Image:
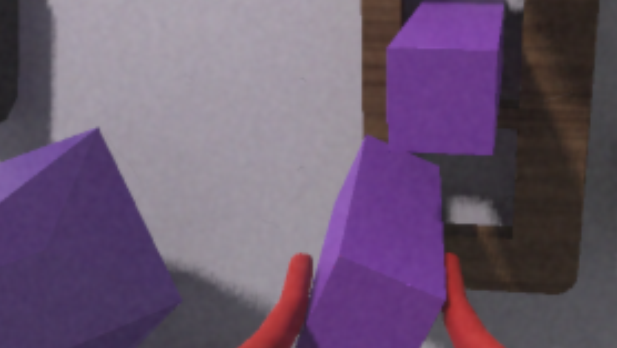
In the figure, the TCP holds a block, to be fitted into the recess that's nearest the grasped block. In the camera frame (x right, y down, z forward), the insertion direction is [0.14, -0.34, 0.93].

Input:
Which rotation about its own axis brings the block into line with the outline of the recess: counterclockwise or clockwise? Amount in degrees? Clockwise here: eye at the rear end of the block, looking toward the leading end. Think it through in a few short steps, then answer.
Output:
Across its leading end, its midline runs from [350, 168] to [422, 200]
Matched to the recess, that would run from [346, 184] to [426, 185]
So it's rolled about 24° clockwise
Answer: 24 degrees counterclockwise
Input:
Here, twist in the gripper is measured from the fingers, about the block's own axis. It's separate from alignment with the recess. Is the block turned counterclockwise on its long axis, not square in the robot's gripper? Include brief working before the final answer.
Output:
Across its leading end, its midline runs from [350, 168] to [422, 200]
Square in the fingers, that would run from [346, 184] to [426, 185]
So it's rolled about 24° clockwise
Answer: no
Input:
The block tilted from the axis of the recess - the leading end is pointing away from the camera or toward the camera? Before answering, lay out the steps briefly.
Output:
Leading end at [386, 184]
50 mm back along its center line: [373, 286]
If it were straight, that would be at [342, 285]
The difference has a component of 8.1 px toward the camera
At about 5.57 px/mm, that's 8.1 / 5.57 = 1.5 mm
Its rear end leans asin(1.5 / 50) = 2° that way, so its leading end points away from the camera
Answer: away
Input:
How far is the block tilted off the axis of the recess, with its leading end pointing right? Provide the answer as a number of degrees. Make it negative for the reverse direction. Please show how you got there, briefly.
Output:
Leading end at [386, 184]
50 mm back along its center line: [373, 286]
If it were straight, that would be at [342, 285]
The difference has a component of 30.1 px right
At about 6.24 px/mm, that's 30.1 / 6.24 = 4.8 mm
Its rear end leans asin(4.8 / 50) = 6° that way, so its leading end points left
Answer: -6
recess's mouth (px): [457, 182]
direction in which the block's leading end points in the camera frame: [0.04, -0.34, 0.94]
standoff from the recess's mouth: 5.1 mm
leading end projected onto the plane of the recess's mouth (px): [389, 177]
